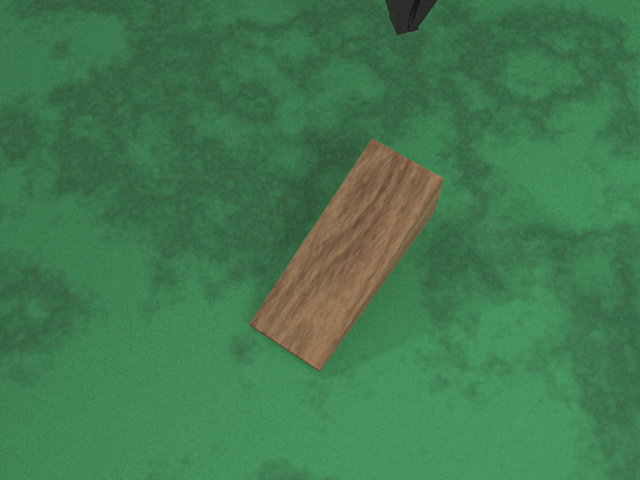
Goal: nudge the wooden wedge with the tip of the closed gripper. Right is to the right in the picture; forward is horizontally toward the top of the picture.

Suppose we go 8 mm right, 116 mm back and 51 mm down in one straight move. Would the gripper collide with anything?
Yes.
